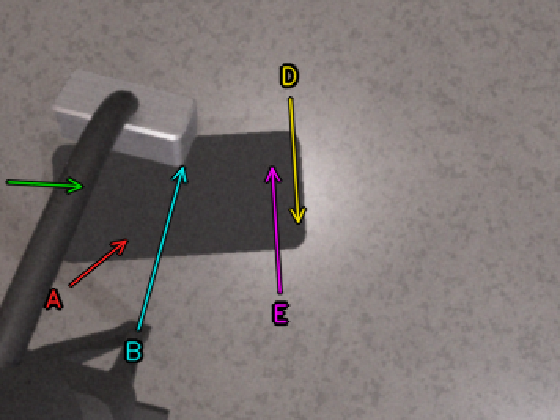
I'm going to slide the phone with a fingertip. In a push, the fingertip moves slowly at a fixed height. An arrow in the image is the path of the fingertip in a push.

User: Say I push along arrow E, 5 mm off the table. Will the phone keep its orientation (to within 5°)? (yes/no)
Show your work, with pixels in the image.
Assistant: The push goes from (280, 292) to (272, 168).
In the image, it goes mostly up.
The center of mass is at (180, 196).
The push's line passes right of the center of mass.
Pushing up, right of the center of mass, turns it counterclockwise.
Answer: no
